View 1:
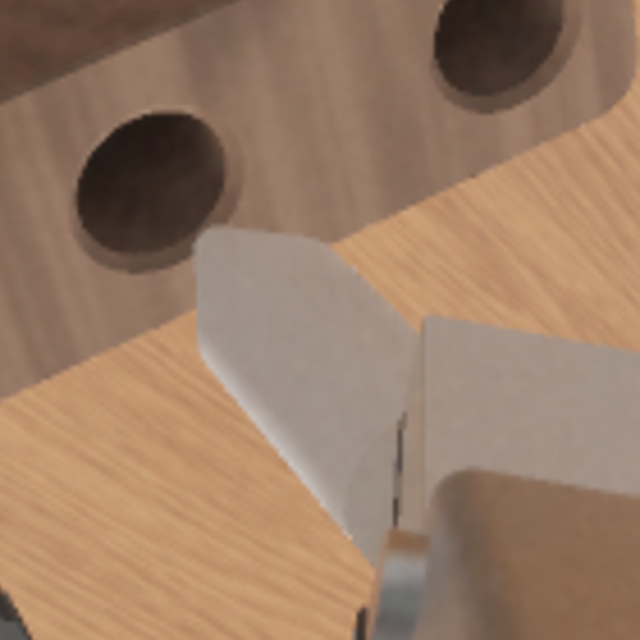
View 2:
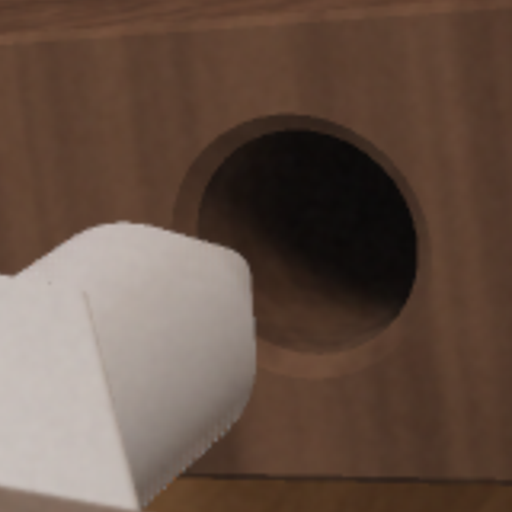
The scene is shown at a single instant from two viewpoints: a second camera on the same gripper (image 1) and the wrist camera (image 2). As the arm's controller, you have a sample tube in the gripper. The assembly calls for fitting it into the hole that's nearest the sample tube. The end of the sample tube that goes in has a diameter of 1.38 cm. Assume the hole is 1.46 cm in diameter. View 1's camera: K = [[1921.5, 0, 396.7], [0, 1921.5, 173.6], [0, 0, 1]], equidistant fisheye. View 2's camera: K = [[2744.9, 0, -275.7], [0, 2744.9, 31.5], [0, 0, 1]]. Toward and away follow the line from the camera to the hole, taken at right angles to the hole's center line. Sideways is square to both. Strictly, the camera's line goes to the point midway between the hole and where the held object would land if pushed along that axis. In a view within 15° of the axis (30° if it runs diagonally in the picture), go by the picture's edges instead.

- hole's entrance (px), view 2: (298, 247)
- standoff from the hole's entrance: 9.5 mm
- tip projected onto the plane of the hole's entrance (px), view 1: (170, 190)
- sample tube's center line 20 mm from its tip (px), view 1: (318, 359)
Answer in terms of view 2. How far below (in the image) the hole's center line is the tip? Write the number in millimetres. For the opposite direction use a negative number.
-0.4
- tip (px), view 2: (223, 274)
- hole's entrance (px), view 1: (157, 190)
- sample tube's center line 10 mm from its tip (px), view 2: (157, 327)
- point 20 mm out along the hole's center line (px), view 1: (252, 308)
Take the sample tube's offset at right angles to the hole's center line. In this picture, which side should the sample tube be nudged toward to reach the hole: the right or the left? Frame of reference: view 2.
It should be nudged toward the right.
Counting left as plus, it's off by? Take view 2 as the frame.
1.2 mm
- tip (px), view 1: (213, 244)
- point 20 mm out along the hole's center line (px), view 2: (173, 328)
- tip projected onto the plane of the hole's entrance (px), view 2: (280, 238)
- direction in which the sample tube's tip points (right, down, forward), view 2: [0.53, -0.23, 0.82]
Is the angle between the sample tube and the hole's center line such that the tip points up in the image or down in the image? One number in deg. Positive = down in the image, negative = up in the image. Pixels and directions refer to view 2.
-4
